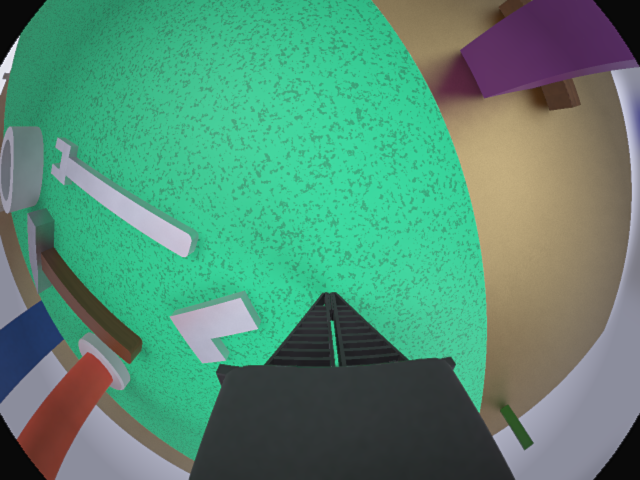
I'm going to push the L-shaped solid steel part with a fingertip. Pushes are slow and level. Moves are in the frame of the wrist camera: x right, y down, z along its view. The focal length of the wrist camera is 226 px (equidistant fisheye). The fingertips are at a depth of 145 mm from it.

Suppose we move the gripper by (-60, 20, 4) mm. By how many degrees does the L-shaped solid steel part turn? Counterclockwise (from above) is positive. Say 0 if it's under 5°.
0

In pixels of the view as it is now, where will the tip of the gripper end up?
(245, 321)

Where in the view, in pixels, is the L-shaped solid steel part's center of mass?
(211, 327)

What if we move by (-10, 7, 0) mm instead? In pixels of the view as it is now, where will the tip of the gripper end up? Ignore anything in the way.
(313, 308)

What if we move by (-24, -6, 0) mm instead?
(292, 289)

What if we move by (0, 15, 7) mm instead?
(328, 315)

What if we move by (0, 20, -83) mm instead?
(338, 410)

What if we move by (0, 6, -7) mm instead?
(329, 309)

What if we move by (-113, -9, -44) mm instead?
(138, 288)

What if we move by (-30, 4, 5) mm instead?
(285, 301)
